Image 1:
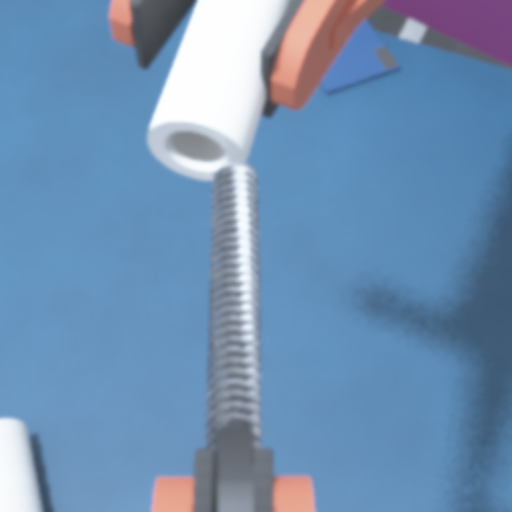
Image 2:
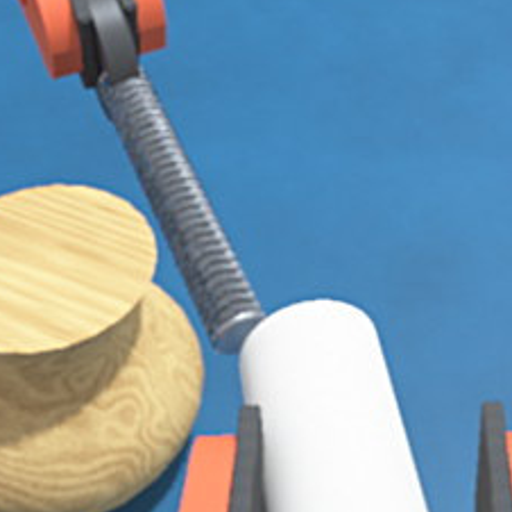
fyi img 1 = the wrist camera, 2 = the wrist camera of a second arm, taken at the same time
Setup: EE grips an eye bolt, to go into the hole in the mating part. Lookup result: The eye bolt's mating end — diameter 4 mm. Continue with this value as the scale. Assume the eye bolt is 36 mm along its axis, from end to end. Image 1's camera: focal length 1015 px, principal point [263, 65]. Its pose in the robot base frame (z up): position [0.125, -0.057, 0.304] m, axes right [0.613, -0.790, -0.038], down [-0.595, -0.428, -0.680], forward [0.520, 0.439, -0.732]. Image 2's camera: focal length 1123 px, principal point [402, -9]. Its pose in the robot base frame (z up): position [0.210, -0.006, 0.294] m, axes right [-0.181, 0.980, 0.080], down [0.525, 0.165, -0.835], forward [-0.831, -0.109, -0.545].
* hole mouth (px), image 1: [196, 151]
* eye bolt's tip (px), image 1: [235, 176]
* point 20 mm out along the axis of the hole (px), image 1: [123, 362]
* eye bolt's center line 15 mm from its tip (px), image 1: [234, 325]
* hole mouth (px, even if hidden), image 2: [308, 352]
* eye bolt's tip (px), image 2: [241, 336]
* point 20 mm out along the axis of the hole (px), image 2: [266, 158]
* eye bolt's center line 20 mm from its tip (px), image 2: [145, 130]
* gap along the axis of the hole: 2.0 mm
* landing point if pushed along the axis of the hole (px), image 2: [245, 360]
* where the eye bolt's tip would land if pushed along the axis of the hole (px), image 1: [241, 157]

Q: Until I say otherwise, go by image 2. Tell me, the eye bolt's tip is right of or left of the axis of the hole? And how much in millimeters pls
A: 4.1 mm left

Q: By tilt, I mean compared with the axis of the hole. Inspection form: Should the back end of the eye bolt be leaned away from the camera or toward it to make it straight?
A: The back end should be leaned 11° away from the camera.

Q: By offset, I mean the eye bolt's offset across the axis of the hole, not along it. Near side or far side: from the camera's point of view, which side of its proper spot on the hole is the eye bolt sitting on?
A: Near side

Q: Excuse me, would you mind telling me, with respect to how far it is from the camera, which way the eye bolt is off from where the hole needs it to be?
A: Too near the camera

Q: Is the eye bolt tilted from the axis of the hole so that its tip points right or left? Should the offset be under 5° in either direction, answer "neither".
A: right

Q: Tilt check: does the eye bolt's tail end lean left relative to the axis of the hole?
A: yes
